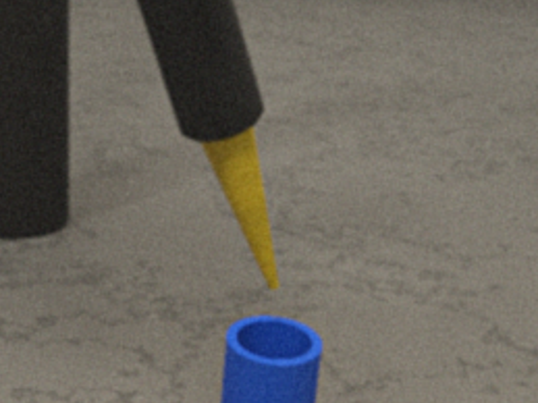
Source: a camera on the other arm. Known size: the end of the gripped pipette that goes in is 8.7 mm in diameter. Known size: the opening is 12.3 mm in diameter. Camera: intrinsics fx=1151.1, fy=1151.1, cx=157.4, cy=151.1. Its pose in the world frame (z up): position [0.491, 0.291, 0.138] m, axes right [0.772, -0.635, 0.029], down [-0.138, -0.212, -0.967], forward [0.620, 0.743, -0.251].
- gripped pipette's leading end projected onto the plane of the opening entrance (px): (268, 335)
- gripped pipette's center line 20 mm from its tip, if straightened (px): (285, 170)
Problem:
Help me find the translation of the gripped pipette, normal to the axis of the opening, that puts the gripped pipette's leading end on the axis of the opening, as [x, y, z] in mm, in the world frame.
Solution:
[-0.2, -1.5, -0.2]
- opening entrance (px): (274, 339)
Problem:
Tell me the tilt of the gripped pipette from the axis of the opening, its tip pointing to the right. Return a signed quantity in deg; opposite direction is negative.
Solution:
19
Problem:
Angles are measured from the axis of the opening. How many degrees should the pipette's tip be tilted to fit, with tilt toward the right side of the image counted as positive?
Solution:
-19°
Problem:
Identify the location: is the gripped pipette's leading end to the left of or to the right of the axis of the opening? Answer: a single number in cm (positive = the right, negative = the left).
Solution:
-0.09
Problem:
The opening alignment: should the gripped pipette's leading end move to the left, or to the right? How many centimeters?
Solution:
0.09 cm right
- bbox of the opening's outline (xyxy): [236, 320, 312, 359]
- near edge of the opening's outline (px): (272, 359)
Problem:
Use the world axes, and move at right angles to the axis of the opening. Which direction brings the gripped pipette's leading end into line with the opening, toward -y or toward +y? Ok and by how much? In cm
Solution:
0.15 cm -y
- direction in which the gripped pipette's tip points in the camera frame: [0.29, 0.86, 0.42]
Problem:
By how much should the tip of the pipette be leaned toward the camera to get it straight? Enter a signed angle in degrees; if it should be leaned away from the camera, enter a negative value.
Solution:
8°
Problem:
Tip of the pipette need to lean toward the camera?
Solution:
Yes
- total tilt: 21°
